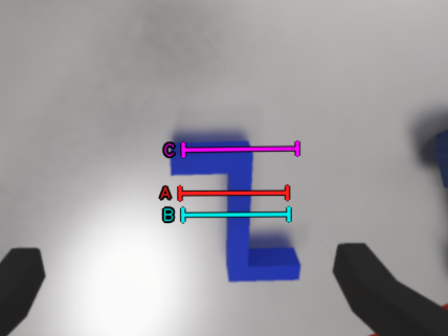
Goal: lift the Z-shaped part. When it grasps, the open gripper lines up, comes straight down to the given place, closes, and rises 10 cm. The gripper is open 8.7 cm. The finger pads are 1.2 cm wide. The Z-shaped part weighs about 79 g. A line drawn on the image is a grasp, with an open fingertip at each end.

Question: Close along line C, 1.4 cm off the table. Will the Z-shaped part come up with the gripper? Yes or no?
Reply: No
